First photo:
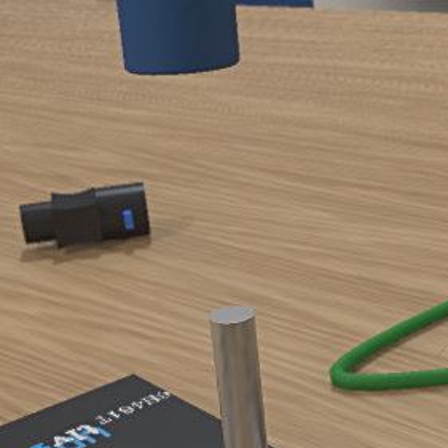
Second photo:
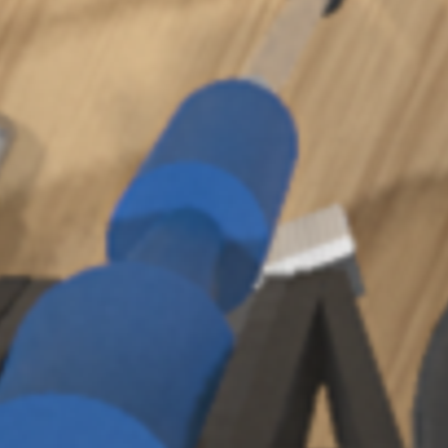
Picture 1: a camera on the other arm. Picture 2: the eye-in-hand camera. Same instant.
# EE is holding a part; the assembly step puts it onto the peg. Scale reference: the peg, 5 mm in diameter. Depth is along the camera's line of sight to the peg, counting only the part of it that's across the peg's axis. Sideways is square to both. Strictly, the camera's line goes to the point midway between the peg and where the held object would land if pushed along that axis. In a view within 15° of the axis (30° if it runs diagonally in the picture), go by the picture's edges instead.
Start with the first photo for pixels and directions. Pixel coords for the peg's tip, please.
[231, 314]
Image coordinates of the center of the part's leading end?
[182, 66]
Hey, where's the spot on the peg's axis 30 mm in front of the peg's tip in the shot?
[199, 28]
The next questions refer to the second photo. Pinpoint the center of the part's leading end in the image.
[232, 145]
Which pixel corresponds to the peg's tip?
[250, 98]
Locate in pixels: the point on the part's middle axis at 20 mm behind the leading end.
[190, 236]
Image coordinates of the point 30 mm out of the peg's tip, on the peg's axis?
[187, 204]
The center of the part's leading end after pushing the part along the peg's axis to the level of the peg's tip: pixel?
[279, 63]
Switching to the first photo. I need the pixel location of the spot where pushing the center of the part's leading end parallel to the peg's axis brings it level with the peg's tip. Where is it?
[211, 302]
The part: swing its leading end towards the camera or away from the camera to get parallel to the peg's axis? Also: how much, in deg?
2° away
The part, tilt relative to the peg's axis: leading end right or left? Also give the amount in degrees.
1° left
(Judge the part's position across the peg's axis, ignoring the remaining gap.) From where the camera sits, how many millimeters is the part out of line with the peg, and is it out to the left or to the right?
2.1 mm, to the left
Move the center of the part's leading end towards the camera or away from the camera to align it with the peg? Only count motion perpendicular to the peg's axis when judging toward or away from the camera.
Towards
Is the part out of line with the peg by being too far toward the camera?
No
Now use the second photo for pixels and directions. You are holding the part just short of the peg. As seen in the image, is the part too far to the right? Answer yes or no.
Yes
